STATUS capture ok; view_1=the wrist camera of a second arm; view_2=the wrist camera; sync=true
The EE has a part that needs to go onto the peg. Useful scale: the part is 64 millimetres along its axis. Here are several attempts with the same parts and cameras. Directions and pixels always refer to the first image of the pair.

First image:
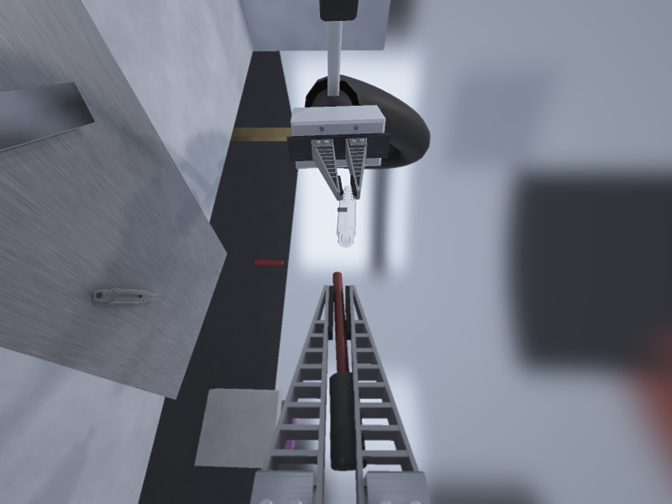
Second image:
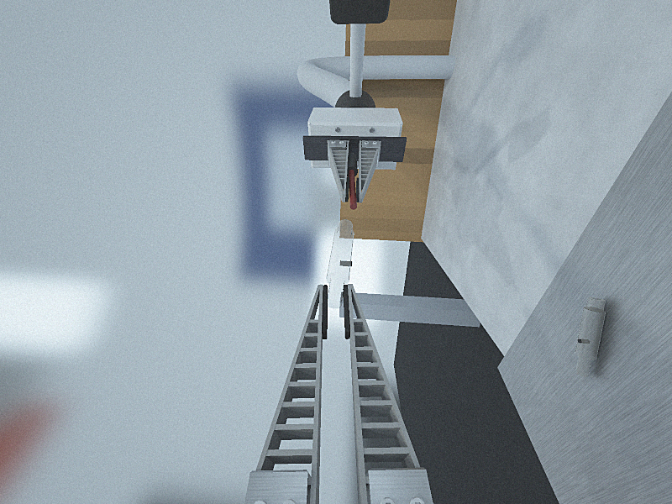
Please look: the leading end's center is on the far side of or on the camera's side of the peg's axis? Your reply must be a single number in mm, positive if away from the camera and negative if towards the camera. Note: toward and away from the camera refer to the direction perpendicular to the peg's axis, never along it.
-1.7
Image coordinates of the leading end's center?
(345, 242)
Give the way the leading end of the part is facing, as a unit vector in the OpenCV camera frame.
[-0.06, 0.68, -0.73]

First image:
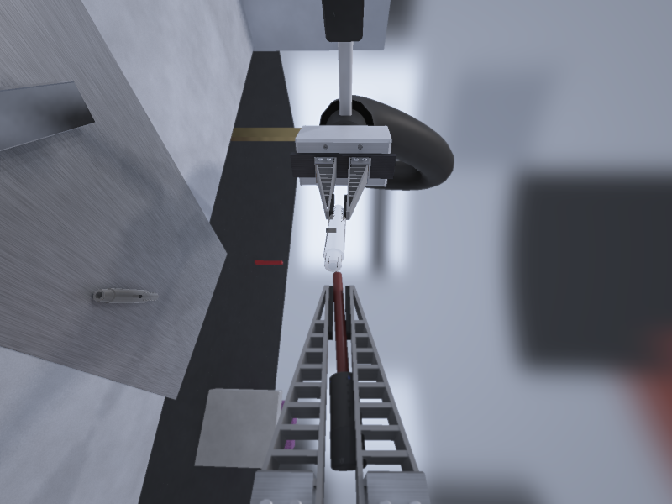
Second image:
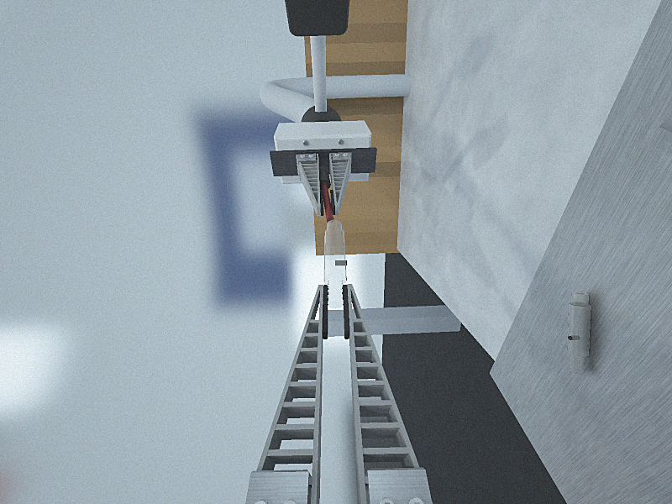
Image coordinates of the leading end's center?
(332, 266)
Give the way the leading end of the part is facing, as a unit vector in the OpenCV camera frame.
[-0.06, 0.64, -0.77]
